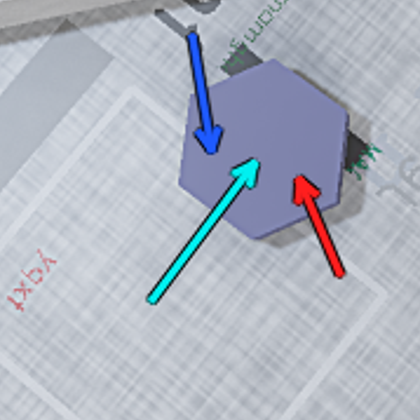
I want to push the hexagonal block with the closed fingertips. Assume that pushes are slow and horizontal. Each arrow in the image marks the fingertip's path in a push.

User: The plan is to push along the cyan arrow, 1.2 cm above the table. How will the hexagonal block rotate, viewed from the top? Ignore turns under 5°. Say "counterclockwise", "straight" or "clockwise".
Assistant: straight
